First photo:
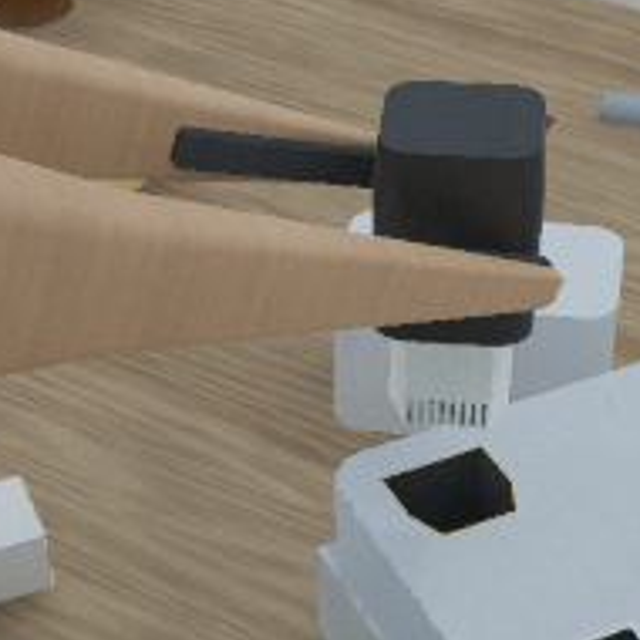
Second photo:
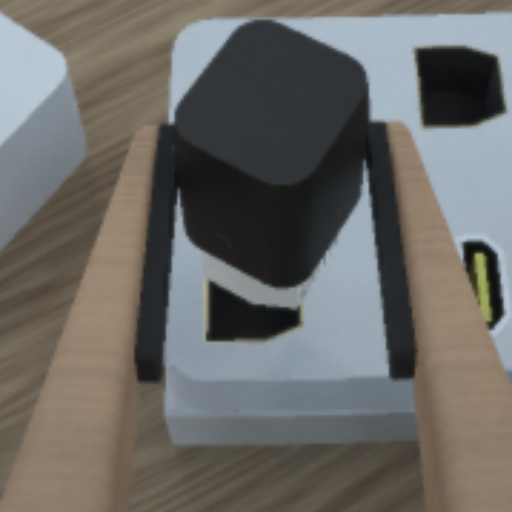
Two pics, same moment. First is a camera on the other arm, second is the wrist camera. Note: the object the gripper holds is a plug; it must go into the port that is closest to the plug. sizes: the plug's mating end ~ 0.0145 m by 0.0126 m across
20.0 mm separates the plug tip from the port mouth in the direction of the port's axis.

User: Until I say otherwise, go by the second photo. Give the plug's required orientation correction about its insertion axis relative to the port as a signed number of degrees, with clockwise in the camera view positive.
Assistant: -31.5°

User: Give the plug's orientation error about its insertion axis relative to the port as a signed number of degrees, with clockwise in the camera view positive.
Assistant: 31.5°

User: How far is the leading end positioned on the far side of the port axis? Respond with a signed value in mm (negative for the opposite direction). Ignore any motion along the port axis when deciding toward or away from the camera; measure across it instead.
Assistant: -3.4

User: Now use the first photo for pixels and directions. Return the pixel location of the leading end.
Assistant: [449, 395]

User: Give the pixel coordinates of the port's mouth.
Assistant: [455, 492]

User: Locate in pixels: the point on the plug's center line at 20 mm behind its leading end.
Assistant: [455, 259]

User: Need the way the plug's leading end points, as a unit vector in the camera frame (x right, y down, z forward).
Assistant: [0.02, 0.75, 0.66]

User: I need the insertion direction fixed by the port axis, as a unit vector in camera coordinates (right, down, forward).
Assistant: [0.02, 0.75, 0.66]

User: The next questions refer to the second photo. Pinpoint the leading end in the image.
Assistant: [274, 256]

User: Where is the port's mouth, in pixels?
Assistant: [253, 292]

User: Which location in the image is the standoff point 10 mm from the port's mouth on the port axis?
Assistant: [252, 264]

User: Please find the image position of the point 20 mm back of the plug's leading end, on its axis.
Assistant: [273, 183]

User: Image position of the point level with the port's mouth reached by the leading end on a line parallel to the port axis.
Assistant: [275, 312]

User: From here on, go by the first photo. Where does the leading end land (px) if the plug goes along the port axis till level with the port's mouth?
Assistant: [444, 513]

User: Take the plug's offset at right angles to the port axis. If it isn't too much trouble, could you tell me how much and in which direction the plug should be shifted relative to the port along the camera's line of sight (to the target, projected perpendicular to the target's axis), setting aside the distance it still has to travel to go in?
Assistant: 4.3 mm away from the camera

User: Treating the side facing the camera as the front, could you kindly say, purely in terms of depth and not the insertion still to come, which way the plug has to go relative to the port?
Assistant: Toward the back
